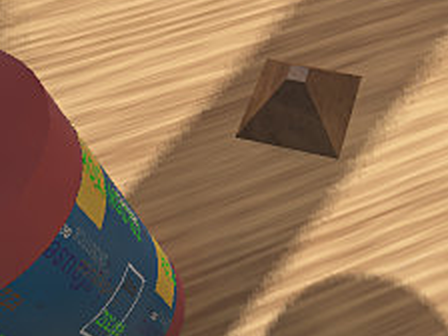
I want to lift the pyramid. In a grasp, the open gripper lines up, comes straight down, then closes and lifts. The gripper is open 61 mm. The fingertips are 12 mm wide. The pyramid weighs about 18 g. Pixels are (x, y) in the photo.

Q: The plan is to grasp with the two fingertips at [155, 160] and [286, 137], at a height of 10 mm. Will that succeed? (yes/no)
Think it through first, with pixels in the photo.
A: Way in: clear.
Between the pads: nothing. They close 4 mm to the side of it.
Answer: no
